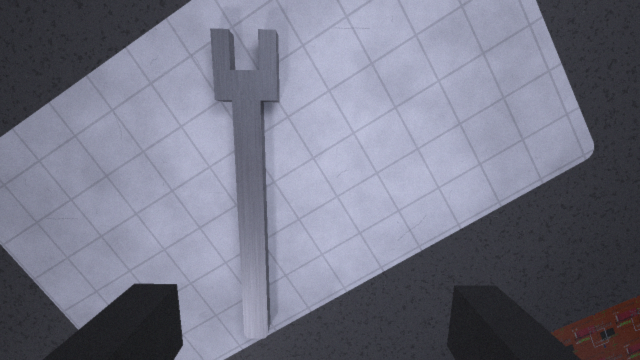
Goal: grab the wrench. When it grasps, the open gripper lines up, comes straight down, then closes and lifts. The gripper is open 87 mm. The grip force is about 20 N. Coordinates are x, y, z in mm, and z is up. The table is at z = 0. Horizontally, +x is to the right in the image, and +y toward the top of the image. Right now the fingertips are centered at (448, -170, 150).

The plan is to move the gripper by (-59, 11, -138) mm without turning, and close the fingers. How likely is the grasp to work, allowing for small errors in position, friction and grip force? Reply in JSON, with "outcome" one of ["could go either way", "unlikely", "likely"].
{"outcome": "could go either way"}

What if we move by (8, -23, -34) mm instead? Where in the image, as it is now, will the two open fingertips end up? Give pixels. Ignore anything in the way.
(241, 305) and (423, 305)

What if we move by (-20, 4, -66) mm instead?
(206, 226) and (357, 227)

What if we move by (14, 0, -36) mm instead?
(252, 257) and (437, 258)

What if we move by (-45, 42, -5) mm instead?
(34, 181) and (311, 183)

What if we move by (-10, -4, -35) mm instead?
(202, 265) and (388, 266)

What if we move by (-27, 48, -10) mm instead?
(103, 162) and (365, 164)

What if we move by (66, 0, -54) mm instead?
(359, 241) and (520, 242)
